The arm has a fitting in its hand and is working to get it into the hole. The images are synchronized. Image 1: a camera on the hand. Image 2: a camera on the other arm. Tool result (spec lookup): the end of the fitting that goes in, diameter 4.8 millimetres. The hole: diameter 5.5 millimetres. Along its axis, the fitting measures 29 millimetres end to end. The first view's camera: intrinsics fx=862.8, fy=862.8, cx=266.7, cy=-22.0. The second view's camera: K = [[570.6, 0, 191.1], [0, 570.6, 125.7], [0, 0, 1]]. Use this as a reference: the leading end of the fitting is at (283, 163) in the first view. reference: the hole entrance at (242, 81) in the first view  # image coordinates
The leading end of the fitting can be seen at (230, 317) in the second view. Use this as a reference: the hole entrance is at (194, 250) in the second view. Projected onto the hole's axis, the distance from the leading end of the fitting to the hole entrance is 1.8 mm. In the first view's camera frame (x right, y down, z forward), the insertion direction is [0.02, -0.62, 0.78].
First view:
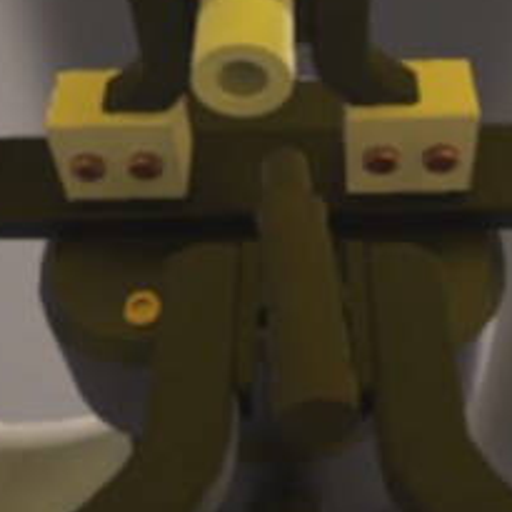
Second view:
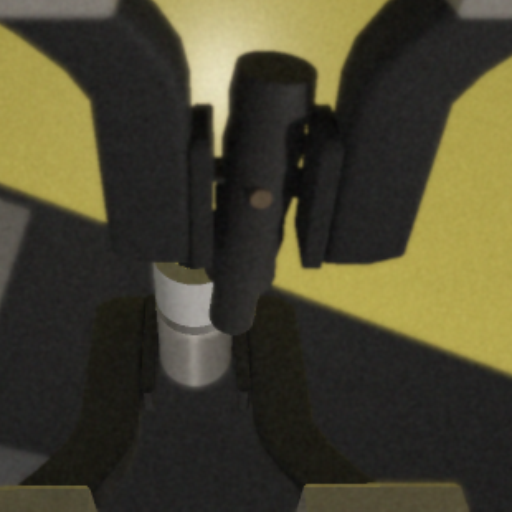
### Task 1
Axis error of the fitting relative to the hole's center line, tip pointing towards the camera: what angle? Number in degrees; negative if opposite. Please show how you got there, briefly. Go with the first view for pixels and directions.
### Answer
If it were straight, the fitting would be seen about 50° from end-on
It's seen about 44° from end-on
Its tail end leans 50 - 44 = 6° closer to the camera, so its tip points farther from the camera
So: -6
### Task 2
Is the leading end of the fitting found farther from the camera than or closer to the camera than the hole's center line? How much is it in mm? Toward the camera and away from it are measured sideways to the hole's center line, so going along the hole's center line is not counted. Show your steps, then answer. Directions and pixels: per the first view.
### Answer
The first view: tip at (283, 163), hole at (242, 81)
The second view: tip at (230, 317), hole at (194, 250)
Let g be the gap along the axis, d the offset away from the first view's camera, and s the offset to the right in the first view
s ≈ 4.7 mm
In the first view it looks 8.6 mm out along the axis: 0.71 g + 0.7 d - 0.03 s = 8.6
In the second view it looks -7.0 mm out along the axis: 0.66 g - 0.75 d - 0.06 s = -7.0
Solving: g = 1.9 mm, d = 10.6 mm
So: Farther, 10.6 mm
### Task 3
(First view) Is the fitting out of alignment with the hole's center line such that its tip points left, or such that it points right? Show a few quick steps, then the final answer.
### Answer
Tip at (283, 163)
20 mm back along its center line: (304, 322)
If it were straight, that would be at (283, 337)
The difference has a component of 20.3 px right
At about 11.12 px/mm, that's 20.3 / 11.12 = 1.8 mm
Its tail end leans asin(1.8 / 20) = 5° that way, so its tip points left
So: Left
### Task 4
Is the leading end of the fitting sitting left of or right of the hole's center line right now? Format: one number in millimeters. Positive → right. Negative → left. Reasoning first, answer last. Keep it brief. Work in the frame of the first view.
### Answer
Tip at (283, 163), hole at (242, 81)
Gap along the axis ≈ 1.8 mm
Pushed straight in, it lands at (283, 150)
Its miss has a component of 43.7 px right
Scale that way ≈ 9.38 px/mm
Offset = 43.7 / 9.38 = 4.7 mm
So: 4.7
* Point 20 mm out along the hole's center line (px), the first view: (232, 250)
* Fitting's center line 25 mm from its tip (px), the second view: (268, 113)
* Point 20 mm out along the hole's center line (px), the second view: (193, 119)
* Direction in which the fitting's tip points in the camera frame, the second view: [-0.09, 0.86, 0.50]
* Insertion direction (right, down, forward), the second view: [0.01, 0.80, 0.60]
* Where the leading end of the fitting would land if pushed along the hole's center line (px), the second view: (230, 327)
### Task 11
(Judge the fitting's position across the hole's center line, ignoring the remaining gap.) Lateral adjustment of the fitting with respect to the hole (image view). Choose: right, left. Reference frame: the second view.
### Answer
Left
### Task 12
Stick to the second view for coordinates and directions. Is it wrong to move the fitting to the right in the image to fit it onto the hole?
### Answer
Yes
